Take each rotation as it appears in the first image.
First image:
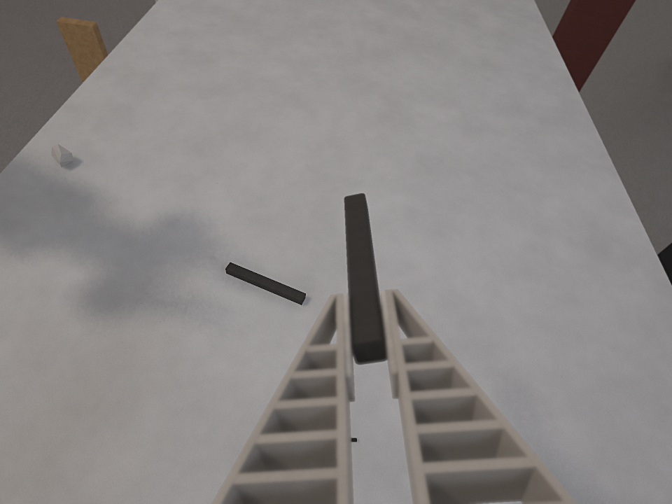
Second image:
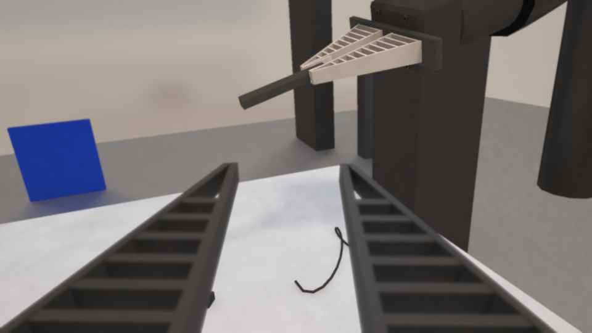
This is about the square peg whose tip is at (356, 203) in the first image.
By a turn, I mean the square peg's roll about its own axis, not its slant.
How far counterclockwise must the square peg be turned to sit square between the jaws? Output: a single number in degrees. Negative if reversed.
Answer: -6
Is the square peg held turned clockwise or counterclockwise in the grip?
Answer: counterclockwise
